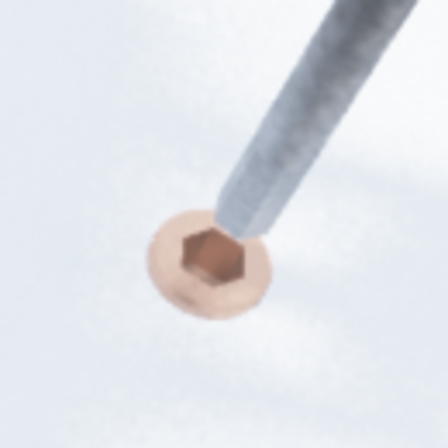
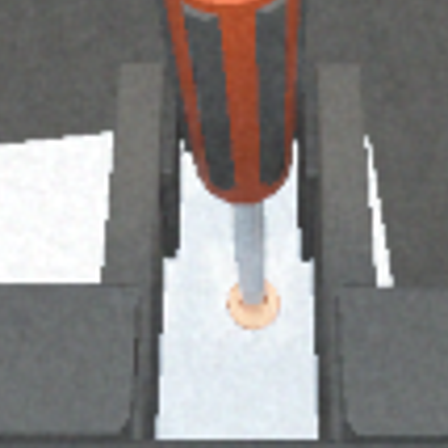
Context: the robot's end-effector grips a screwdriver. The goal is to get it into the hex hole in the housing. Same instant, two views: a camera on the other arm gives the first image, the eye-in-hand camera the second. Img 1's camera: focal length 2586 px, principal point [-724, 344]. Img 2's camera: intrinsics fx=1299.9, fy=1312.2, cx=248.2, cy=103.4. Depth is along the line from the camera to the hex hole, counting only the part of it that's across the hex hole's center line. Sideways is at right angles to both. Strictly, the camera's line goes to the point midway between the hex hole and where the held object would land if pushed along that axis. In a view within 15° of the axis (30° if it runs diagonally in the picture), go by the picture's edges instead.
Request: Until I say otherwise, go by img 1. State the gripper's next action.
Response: Roll the screwdriver 7 degrees counterclockwise, as seen from its upper end. Then guide it straight in.
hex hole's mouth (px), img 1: [213, 257]
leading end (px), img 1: [241, 217]
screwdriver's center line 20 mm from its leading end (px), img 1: [337, 61]
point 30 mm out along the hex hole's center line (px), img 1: [350, 34]
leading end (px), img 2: [253, 293]
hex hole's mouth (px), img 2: [253, 301]
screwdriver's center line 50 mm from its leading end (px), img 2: [247, 210]
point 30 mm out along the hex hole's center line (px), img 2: [256, 261]
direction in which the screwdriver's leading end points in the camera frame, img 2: [0.02, 0.35, 0.94]
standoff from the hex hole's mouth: 6 mm
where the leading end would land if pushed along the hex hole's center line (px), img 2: [252, 300]
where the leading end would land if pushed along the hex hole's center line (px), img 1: [216, 256]

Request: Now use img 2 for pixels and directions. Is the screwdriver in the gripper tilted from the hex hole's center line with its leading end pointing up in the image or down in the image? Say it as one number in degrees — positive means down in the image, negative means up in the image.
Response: +1

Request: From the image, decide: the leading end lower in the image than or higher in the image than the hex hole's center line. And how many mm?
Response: 0 mm
